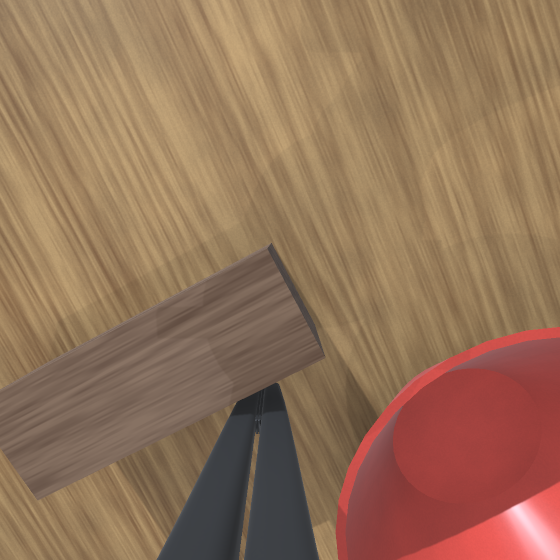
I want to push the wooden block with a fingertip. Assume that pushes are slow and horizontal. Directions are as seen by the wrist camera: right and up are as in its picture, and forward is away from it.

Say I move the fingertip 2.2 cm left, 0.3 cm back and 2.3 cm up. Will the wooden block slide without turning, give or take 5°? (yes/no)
no

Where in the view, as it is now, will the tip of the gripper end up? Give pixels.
[215, 339]
